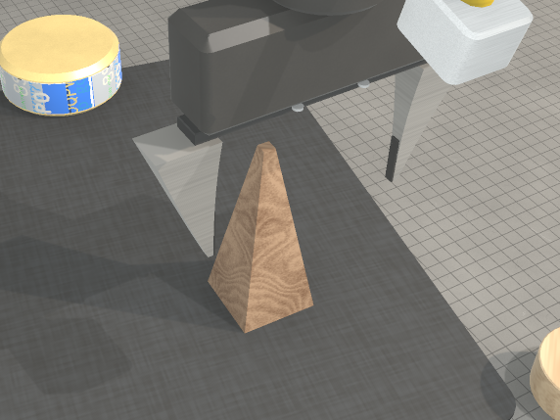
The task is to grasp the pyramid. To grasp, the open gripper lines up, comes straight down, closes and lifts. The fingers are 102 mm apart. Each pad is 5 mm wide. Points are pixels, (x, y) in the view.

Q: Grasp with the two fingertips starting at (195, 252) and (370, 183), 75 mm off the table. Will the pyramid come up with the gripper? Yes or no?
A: No
